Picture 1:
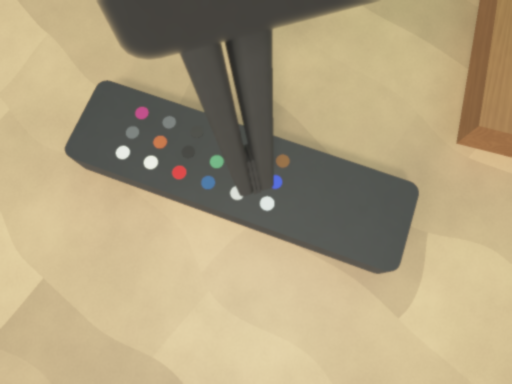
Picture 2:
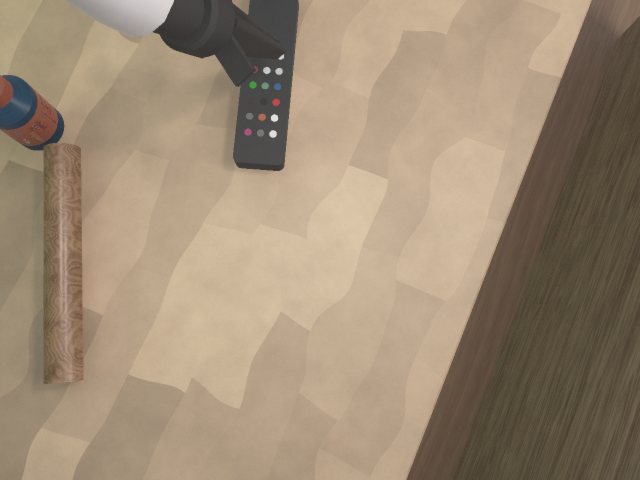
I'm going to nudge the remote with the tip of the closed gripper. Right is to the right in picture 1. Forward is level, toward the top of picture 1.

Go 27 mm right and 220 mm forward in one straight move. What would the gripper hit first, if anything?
The bottle
